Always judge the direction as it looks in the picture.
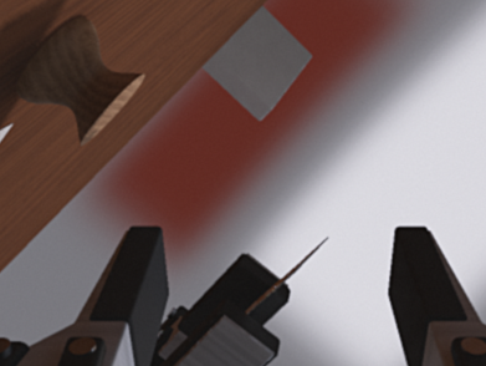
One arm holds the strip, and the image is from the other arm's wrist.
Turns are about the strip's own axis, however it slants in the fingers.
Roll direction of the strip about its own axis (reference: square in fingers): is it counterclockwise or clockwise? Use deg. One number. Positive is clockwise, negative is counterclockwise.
15
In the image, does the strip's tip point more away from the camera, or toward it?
toward
